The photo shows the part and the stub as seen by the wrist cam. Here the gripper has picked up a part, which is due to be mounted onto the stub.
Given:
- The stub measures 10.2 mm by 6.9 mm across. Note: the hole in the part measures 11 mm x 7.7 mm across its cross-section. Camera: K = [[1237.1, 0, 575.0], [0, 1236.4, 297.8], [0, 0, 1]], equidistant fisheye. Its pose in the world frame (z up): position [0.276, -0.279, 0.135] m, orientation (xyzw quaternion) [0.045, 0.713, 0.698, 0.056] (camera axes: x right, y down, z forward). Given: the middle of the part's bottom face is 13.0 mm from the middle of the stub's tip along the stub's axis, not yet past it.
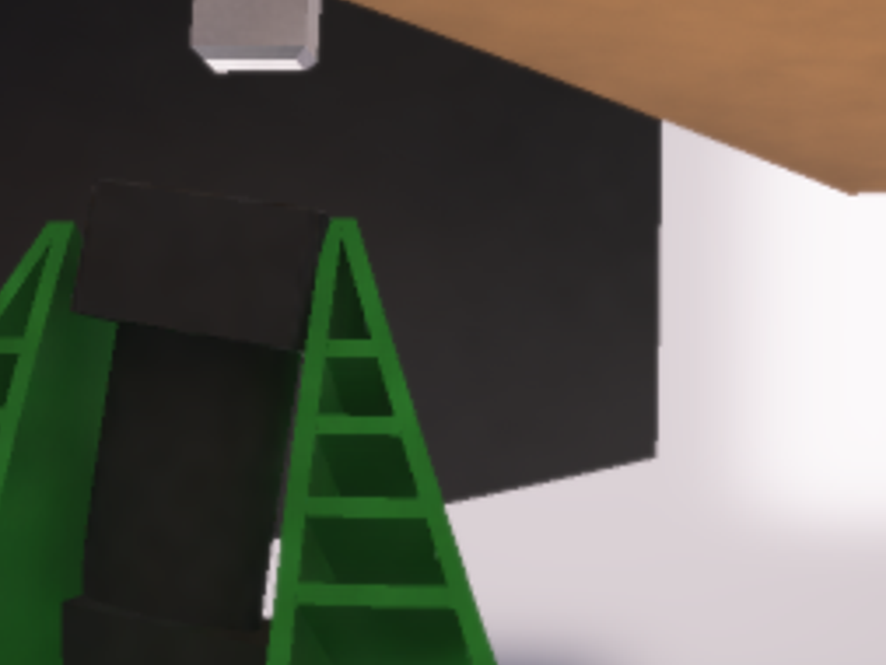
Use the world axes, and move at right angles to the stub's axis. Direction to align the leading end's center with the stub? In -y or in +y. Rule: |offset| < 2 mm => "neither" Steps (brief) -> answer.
Move right ≈ 1.5 mm, along [-0.91, 0.41, 0.00]
Move away from the camera ≈ 0.4 mm, along [0.41, 0.91, 0.00]
y: 1.5 × 0.41 + 0.4 × 0.91 = 1.0 mm
Answer: neither

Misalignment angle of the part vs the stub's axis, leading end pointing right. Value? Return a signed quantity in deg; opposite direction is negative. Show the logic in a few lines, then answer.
Leading end at [231, 209]
30 mm back along its center line: [175, 550]
If it were straight, that would be at [227, 552]
The difference has a component of 51.8 px left
At about 11.33 px/mm, that's 51.8 / 11.33 = 4.6 mm
Its tail end leans asin(4.6 / 30) = 9° that way, so its leading end points right
Answer: 9

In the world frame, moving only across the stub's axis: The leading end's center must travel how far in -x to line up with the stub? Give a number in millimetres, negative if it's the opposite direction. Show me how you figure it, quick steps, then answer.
Move right ≈ 1.5 mm, along [-0.91, 0.41, 0.00]
Move away from the camera ≈ 0.4 mm, along [0.41, 0.91, 0.00]
x: 1.5 × -0.91 + 0.4 × 0.41 = -1.2 mm
Answer: 1.2

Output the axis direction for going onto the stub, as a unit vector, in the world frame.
[0.00, 0.00, -1.00]

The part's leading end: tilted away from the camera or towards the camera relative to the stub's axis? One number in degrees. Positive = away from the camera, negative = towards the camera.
3

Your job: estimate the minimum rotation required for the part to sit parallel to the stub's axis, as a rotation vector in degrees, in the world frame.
[-6, -7, 0]
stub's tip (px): [254, 65]
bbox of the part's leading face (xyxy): [90, 175, 358, 241]
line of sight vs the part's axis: 83 deg
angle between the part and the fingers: 29 deg
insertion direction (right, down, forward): [0.02, -1.00, 0.02]
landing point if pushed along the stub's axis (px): [237, 63]
